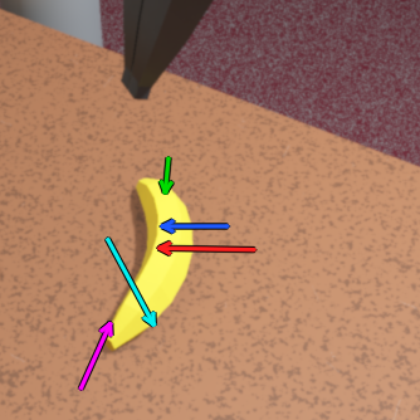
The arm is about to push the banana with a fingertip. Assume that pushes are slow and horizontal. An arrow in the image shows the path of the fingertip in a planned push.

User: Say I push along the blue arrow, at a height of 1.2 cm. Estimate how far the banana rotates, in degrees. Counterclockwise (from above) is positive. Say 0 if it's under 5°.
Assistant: 18
